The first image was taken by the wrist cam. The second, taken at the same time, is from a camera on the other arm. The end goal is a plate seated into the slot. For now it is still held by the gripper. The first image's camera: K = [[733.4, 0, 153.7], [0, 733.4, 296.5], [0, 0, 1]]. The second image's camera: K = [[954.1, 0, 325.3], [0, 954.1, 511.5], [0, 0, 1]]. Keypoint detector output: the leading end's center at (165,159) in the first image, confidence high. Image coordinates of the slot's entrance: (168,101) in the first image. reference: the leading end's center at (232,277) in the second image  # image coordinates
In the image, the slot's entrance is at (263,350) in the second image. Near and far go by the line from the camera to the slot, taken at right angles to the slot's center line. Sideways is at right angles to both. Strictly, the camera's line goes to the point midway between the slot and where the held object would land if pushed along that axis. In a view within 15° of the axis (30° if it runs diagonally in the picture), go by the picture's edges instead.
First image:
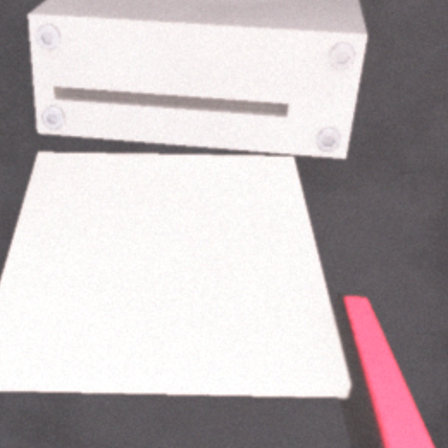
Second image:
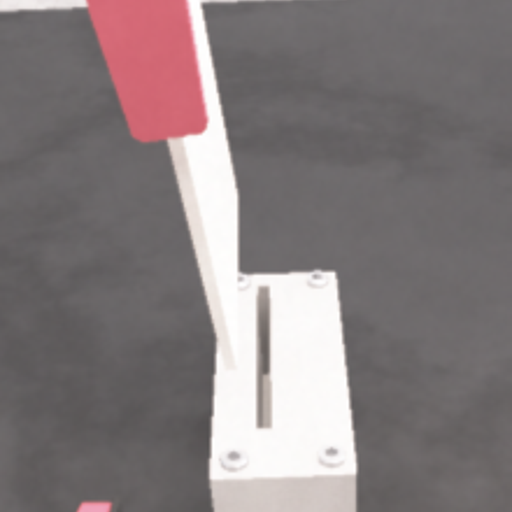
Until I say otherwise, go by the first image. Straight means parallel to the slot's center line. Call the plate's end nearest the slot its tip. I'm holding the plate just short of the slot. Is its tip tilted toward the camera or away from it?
Toward the camera.

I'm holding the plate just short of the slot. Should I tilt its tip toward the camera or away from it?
Away from the camera.

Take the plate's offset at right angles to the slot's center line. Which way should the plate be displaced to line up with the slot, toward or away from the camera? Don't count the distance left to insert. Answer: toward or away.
toward

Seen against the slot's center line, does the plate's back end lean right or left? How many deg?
Right, 9.9°
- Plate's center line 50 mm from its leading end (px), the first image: (163,280)
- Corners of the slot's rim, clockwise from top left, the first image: (53,86), (289,103), (287,117), (54,99)
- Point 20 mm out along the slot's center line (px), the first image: (156,127)
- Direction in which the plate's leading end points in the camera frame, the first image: [0.02, -0.64, 0.77]
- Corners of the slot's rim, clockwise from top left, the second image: (256,285), (270,284), (272,429), (255,429)
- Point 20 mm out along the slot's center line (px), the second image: (259,285)
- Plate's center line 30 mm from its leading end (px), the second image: (208,171)
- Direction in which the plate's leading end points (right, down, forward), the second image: [0.09, 0.60, 0.80]
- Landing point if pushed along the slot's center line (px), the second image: (239,358)
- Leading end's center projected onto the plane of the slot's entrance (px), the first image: (178,124)
